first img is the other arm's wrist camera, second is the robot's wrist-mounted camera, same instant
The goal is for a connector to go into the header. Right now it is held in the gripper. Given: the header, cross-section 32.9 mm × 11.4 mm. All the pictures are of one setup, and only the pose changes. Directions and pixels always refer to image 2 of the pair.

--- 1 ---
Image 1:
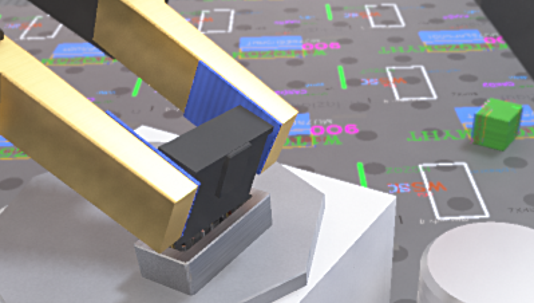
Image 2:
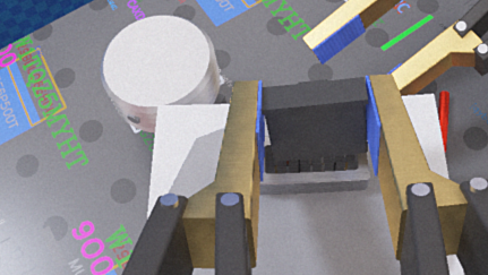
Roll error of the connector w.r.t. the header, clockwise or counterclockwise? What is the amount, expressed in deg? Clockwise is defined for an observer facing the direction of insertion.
0 degrees
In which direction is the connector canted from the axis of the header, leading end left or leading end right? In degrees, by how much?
7 degrees right
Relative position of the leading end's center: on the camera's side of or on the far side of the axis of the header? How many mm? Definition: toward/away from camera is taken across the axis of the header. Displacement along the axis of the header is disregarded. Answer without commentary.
2.1 mm to the far side

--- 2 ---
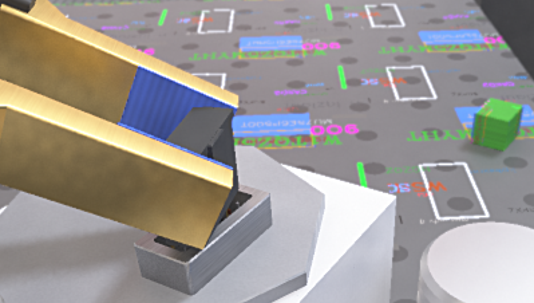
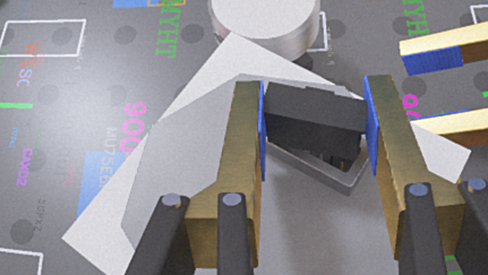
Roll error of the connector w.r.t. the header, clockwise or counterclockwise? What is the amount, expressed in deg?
18 degrees counterclockwise
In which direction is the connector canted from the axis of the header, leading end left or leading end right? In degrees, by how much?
0 degrees
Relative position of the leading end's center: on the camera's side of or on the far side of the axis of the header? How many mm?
0.1 mm to the far side

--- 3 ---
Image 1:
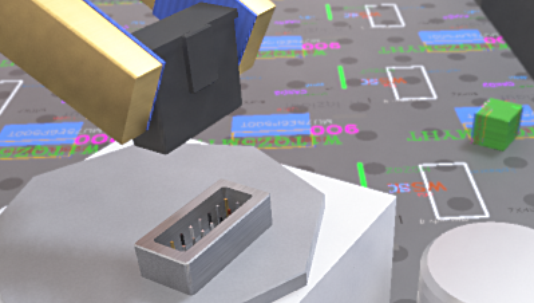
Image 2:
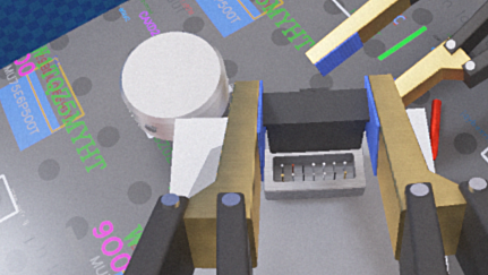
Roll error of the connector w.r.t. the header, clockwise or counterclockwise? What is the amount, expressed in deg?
0 degrees
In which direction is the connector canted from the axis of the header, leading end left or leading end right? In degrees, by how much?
0 degrees
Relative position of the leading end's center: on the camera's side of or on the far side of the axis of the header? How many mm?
0.0 mm

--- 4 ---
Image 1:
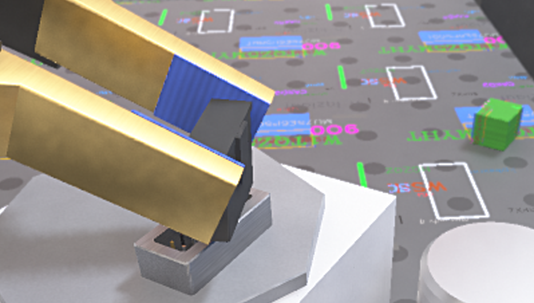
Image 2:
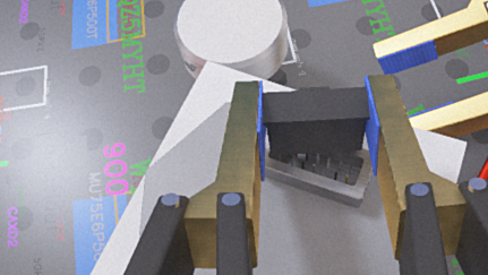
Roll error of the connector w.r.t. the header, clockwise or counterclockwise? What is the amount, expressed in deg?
23 degrees counterclockwise
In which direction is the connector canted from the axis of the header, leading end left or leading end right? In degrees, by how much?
1 degree right
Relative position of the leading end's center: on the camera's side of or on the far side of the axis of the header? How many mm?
5.8 mm to the far side

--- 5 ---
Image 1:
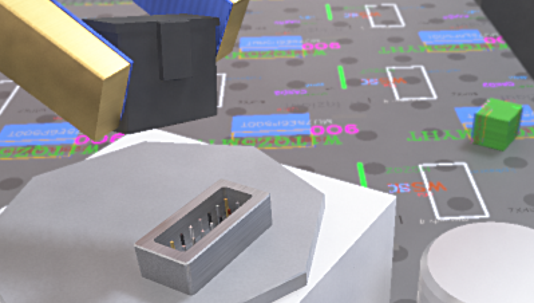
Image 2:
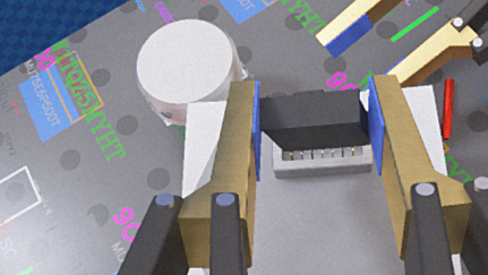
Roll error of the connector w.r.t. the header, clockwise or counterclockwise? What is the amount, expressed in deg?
5 degrees clockwise
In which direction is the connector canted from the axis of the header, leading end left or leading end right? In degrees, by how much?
13 degrees right
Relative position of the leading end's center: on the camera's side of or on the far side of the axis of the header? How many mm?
7.9 mm to the camera's side

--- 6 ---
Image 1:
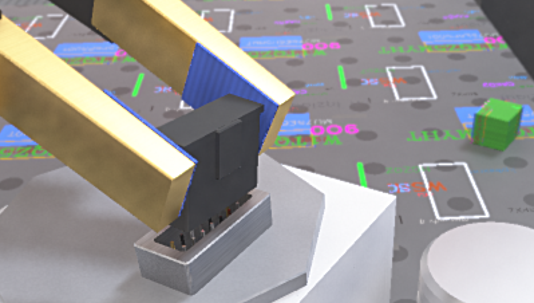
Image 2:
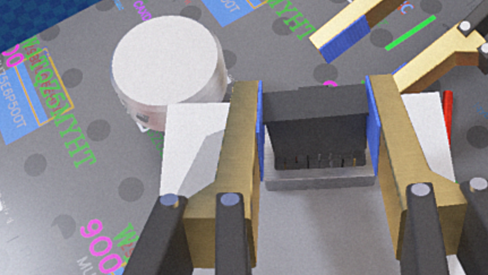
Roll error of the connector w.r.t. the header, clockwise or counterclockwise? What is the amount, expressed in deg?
0 degrees
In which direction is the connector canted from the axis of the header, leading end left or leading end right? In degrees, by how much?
5 degrees right
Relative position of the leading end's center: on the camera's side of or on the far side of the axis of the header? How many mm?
2.5 mm to the far side
